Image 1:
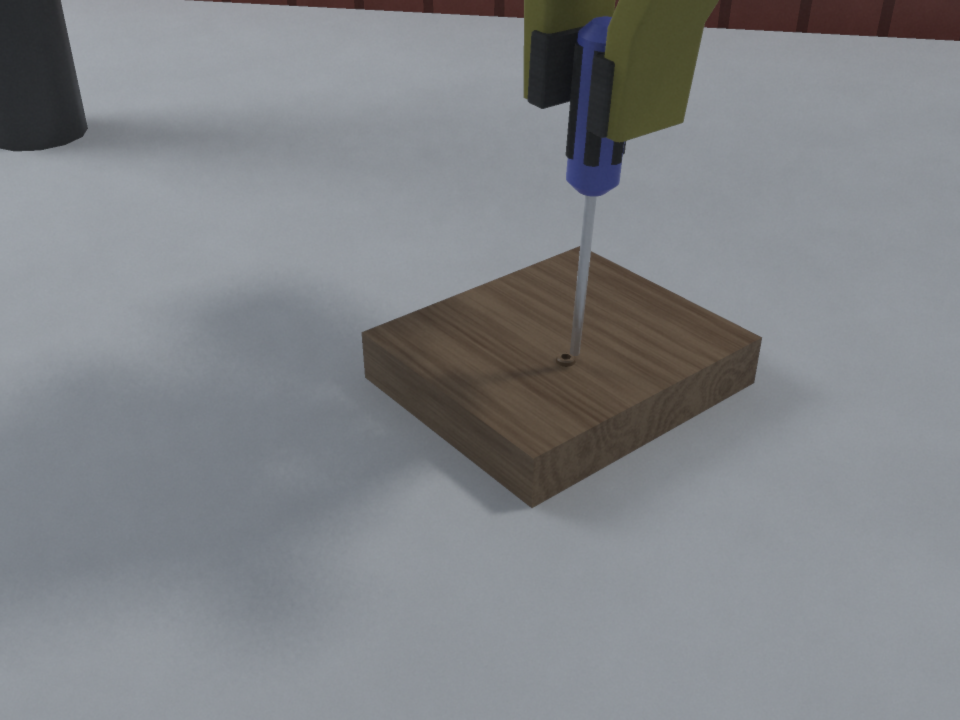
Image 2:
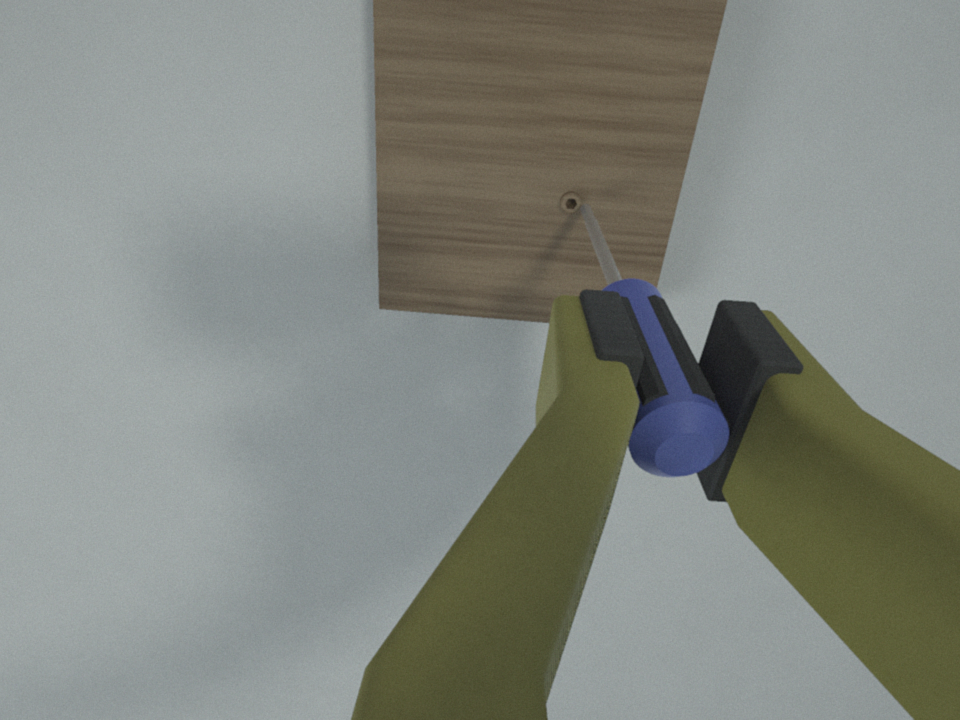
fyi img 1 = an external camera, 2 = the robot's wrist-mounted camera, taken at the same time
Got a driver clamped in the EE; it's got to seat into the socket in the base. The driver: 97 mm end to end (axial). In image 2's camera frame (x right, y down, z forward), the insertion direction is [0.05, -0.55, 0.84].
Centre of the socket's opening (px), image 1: (565, 356)
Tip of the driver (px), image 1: (574, 353)
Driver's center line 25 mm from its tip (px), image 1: (582, 280)
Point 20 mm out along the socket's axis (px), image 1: (568, 298)
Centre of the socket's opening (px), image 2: (571, 203)
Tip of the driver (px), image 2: (585, 208)
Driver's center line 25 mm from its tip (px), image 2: (600, 246)
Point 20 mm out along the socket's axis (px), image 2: (577, 232)
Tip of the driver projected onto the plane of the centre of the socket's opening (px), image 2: (584, 204)
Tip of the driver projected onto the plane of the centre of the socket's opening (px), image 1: (574, 361)

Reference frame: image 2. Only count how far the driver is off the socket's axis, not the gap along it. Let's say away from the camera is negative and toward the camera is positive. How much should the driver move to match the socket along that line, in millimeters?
+1.3 mm

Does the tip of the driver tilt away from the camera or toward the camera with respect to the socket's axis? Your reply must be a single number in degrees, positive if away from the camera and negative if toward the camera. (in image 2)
-1.0

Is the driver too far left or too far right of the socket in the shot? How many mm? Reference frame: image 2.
Right, 3.4 mm

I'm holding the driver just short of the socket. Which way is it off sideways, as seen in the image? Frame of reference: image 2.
Right.

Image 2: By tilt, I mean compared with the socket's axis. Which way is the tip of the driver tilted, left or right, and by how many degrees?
Left, 2.7 degrees

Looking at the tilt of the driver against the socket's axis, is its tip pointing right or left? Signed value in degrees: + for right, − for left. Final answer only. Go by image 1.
-2.1

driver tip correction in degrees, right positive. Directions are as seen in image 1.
2.1
